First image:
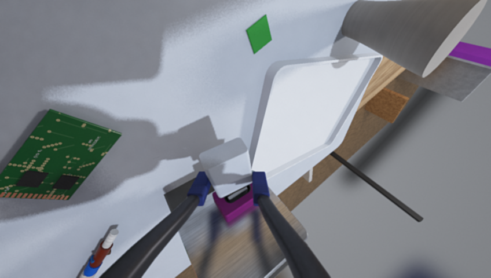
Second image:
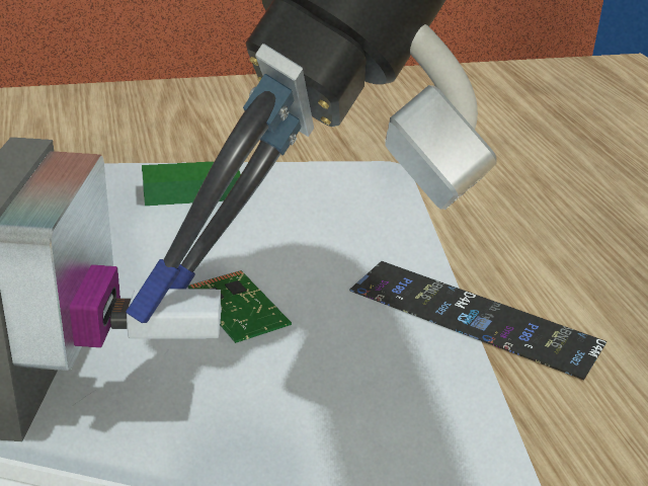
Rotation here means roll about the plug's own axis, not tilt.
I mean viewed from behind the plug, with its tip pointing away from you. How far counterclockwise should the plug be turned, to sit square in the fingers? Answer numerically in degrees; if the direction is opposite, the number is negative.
-26

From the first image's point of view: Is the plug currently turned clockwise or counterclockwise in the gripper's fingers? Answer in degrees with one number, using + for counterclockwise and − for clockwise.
26

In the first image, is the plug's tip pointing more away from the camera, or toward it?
away
